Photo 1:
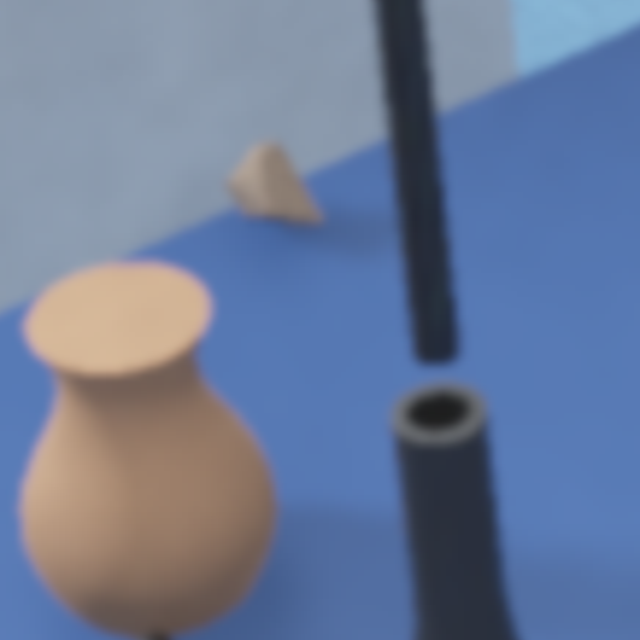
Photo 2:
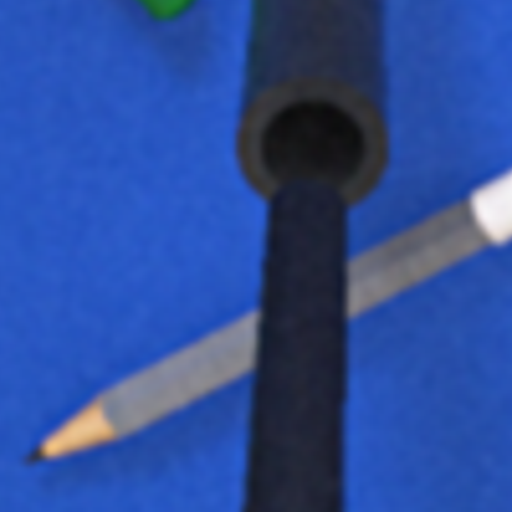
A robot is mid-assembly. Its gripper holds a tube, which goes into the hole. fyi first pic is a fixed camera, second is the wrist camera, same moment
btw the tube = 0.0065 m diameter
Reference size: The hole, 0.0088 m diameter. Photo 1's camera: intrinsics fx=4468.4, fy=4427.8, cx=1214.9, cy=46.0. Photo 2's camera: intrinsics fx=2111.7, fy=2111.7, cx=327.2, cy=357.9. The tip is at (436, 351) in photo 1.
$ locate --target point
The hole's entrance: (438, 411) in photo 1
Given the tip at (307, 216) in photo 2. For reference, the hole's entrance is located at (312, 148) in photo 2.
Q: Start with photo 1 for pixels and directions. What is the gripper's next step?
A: It's lined up and straight, so guide it straight in.
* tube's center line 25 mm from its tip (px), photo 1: (420, 199)
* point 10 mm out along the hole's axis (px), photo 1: (432, 352)
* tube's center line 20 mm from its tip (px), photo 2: (301, 348)
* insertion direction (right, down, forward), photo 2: [0.01, -0.52, 0.85]
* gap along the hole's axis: 11 mm
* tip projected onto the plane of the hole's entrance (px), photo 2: (310, 157)
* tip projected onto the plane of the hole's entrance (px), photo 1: (443, 414)
